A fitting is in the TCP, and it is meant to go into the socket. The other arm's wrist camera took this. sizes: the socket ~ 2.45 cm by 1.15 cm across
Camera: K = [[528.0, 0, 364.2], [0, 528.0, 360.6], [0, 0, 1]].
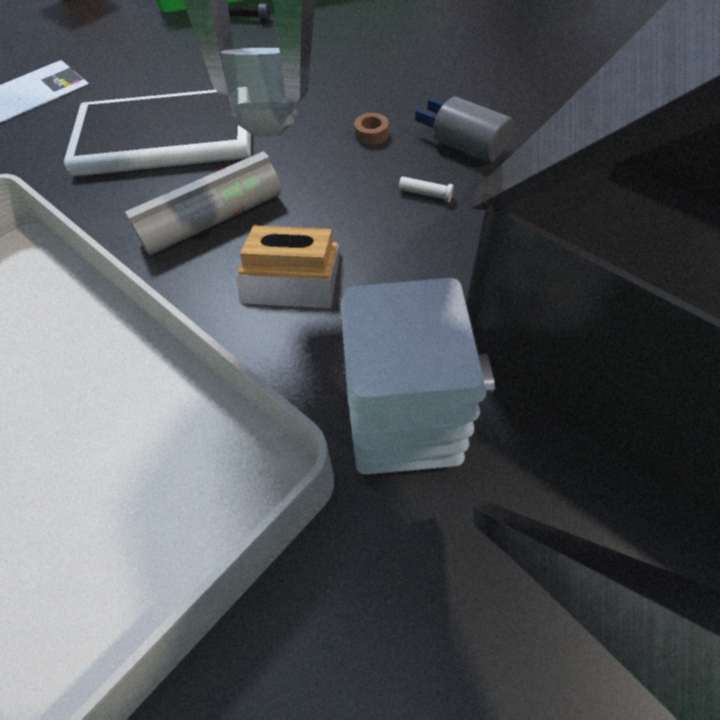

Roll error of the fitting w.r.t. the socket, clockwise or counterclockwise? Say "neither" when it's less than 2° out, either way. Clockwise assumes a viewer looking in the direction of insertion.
Counterclockwise

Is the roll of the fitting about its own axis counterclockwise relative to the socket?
Yes

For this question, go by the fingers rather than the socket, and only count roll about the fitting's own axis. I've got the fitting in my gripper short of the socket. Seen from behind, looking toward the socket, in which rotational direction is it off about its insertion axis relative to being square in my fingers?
Counter-clockwise

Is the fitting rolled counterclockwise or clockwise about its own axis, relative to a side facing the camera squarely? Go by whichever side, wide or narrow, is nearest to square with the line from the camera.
Clockwise

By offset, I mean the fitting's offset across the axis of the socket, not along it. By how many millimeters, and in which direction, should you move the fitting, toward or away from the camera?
2.0 mm away from the camera

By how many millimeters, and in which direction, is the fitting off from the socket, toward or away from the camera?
2.0 mm toward the camera

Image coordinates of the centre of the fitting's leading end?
(267, 134)

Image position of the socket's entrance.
(287, 240)

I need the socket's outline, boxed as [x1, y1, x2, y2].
[260, 233, 313, 248]

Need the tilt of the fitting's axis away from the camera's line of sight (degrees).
69.8°

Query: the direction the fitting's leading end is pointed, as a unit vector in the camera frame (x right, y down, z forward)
[0.01, 0.72, 0.69]

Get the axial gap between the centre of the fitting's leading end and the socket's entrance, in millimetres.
48.3 mm

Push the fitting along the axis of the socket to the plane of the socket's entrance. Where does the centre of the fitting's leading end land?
(281, 243)

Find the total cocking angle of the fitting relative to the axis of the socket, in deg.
0.0°
